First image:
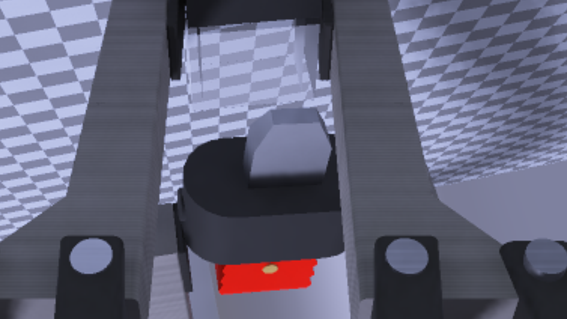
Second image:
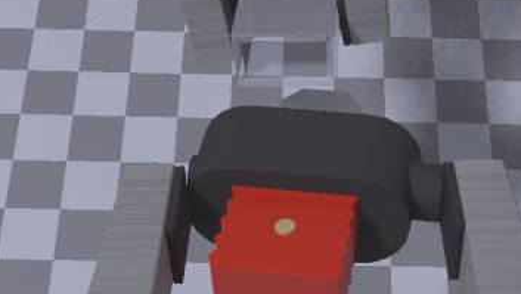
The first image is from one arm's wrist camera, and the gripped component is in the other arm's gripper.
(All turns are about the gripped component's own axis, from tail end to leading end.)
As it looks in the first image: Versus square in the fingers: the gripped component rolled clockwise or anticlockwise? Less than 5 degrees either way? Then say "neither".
neither
